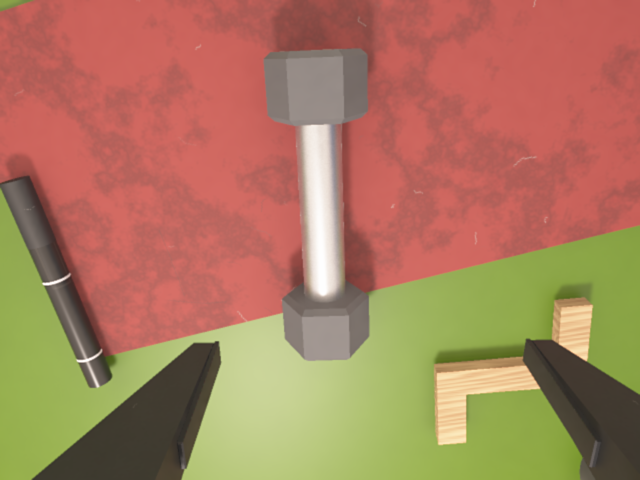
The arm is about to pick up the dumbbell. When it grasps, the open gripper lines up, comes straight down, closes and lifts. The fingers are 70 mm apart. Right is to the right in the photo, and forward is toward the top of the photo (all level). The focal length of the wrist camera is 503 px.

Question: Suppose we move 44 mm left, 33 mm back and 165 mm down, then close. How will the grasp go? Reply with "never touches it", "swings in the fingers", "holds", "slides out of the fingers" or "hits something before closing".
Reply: hits something before closing

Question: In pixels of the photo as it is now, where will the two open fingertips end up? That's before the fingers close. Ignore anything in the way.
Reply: (202, 235) and (327, 234)

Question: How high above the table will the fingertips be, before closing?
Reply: 23 mm
